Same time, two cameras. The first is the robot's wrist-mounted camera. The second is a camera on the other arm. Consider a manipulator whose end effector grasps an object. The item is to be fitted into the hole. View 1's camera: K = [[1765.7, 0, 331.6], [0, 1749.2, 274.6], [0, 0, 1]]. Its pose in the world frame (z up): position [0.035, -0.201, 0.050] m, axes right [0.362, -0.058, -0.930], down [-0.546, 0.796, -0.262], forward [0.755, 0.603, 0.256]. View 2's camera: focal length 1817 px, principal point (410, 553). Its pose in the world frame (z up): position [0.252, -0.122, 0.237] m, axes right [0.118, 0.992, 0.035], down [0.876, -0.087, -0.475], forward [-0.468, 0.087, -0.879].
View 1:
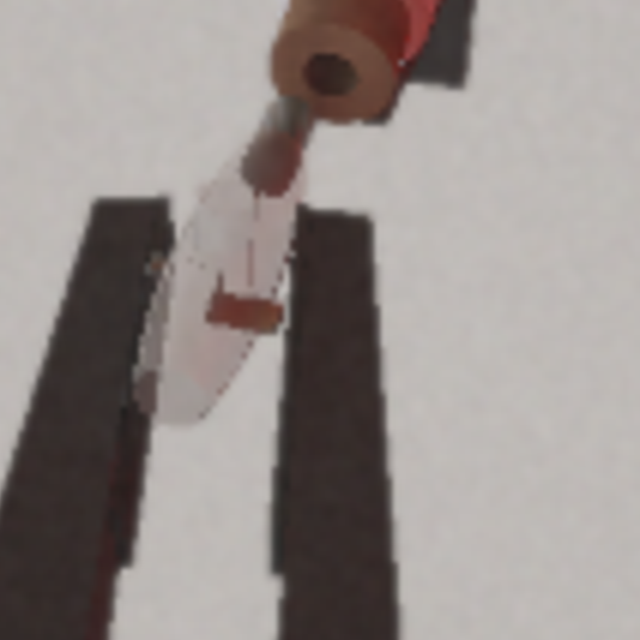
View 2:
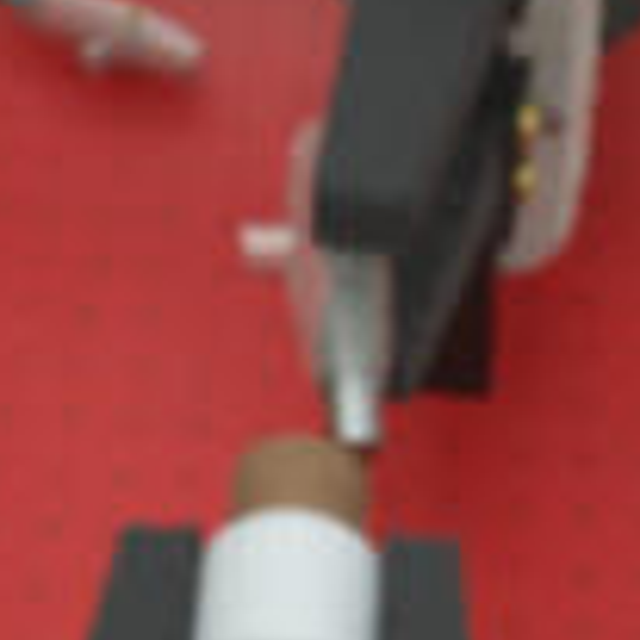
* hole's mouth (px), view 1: (330, 75)
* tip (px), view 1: (292, 113)
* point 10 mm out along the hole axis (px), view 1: (306, 144)
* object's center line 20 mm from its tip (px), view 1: (240, 234)
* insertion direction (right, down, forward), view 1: [0.21, -0.70, 0.68]
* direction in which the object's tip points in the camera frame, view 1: [0.21, -0.60, 0.77]
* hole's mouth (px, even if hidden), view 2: (301, 481)
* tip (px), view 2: (356, 453)
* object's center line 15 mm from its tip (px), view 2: (343, 331)
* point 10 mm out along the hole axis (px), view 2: (308, 398)
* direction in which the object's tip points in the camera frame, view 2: [0.10, 0.79, -0.61]
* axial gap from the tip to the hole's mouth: 0.5 mm
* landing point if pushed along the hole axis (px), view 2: (356, 457)
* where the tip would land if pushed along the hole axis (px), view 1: (293, 109)
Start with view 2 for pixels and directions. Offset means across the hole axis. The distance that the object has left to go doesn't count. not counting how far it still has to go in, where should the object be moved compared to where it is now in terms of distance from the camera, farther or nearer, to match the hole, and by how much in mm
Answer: farther, 3.8 mm
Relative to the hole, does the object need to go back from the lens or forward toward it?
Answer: Back from the lens, 3.8 mm.
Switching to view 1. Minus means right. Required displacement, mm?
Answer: -2.2 mm
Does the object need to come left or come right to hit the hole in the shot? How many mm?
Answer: Right, 2.2 mm
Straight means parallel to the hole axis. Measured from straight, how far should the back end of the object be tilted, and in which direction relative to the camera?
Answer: 7.3°, away from the camera
